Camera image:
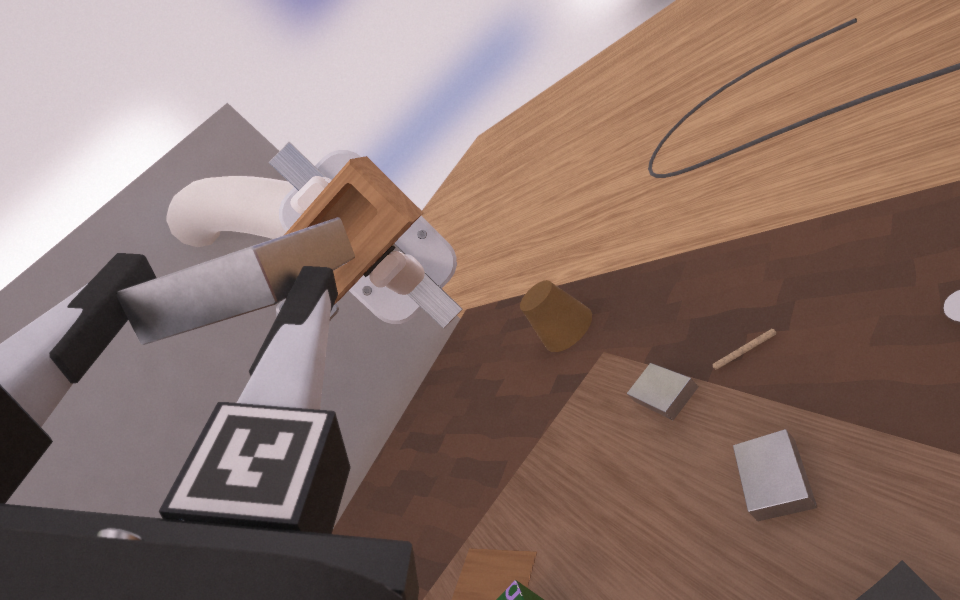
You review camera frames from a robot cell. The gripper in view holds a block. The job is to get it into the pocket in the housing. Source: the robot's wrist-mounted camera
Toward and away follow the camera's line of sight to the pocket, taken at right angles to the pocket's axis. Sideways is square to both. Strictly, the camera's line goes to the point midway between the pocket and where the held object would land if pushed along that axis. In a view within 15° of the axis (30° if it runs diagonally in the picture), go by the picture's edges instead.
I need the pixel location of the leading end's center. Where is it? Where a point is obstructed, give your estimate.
(296, 254)
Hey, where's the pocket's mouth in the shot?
(330, 233)
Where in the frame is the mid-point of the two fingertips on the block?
(229, 273)
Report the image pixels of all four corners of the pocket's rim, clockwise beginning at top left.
(348, 180), (379, 211), (313, 282), (282, 254)
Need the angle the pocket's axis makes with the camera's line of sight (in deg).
23
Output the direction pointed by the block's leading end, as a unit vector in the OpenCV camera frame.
[0.12, -0.28, 0.95]
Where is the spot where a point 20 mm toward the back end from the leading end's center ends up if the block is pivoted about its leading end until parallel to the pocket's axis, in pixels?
(258, 275)
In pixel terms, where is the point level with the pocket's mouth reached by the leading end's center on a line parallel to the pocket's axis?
(329, 235)
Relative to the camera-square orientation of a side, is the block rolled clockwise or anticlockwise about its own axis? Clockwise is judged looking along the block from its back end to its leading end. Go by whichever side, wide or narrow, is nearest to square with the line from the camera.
clockwise
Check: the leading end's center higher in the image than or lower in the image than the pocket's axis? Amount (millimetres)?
0.5 mm lower
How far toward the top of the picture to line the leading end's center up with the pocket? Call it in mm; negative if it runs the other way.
0.5
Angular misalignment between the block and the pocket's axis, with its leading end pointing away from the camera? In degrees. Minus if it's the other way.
-1
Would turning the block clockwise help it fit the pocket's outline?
No.
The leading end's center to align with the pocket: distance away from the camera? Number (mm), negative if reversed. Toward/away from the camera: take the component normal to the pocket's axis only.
-0.4
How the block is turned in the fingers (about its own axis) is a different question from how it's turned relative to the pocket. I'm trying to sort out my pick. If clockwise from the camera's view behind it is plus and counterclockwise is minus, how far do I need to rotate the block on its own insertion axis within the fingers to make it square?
21°
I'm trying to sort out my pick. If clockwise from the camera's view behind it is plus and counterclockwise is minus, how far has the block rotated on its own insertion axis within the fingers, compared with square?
-21°
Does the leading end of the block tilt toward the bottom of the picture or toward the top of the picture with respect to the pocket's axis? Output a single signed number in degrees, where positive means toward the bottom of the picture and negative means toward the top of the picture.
3
